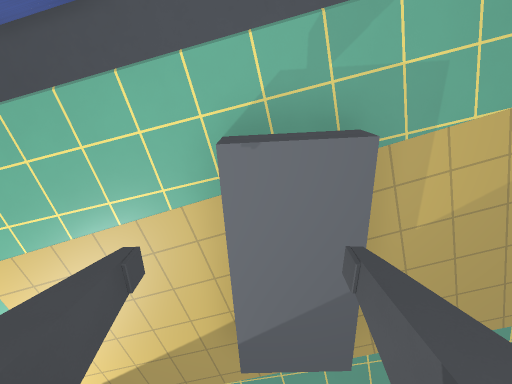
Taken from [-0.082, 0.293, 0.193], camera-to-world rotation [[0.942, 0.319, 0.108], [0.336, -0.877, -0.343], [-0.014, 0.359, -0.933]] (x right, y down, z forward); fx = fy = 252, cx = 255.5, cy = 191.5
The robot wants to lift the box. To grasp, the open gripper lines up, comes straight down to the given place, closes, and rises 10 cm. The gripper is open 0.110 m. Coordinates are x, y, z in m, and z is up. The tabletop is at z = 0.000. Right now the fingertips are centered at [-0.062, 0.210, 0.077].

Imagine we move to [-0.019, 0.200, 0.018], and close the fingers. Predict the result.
It's held firmly, and lifts cleanly.

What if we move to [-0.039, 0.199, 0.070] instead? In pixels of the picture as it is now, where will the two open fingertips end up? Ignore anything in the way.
[181, 278] and [365, 278]

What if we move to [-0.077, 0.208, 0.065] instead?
[125, 243] and [312, 242]

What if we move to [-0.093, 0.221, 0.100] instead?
[53, 252] and [305, 251]

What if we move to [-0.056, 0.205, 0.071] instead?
[155, 263] and [345, 262]

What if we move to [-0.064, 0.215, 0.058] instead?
[153, 232] and [333, 232]

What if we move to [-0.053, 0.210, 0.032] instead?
[182, 225] and [335, 225]

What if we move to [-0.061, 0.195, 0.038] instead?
[163, 243] and [317, 243]
